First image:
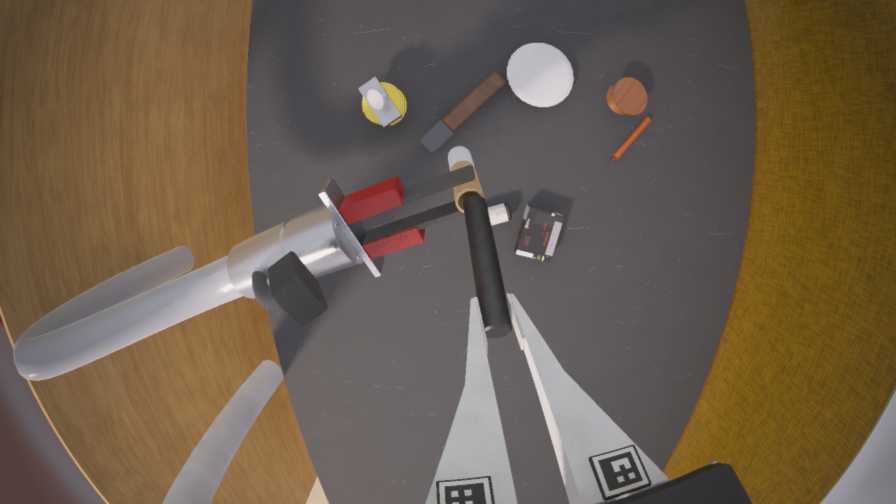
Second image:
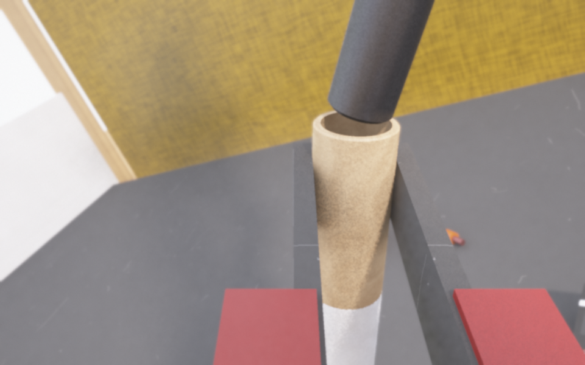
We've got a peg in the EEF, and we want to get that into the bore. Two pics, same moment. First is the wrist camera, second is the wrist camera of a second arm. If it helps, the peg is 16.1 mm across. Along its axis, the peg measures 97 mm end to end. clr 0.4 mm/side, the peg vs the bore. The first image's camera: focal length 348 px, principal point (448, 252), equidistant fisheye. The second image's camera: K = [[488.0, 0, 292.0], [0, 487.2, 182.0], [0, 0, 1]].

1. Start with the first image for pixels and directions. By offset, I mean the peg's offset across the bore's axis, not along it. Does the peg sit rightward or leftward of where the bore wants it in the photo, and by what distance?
Rightward, 3 mm
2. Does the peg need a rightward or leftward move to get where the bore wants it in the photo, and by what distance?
Leftward, 3 mm
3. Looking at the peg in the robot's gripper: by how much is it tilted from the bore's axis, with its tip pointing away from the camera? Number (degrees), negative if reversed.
-13
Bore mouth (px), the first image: (470, 201)
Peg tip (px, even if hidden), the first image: (474, 202)
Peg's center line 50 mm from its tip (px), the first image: (485, 261)
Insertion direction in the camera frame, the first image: [-0.07, -0.62, 0.78]
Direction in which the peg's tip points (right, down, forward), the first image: [-0.08, -0.78, 0.62]
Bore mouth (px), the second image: (356, 123)
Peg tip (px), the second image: (359, 110)
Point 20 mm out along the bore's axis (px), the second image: (361, 36)
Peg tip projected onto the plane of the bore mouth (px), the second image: (358, 119)
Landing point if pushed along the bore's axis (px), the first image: (474, 201)
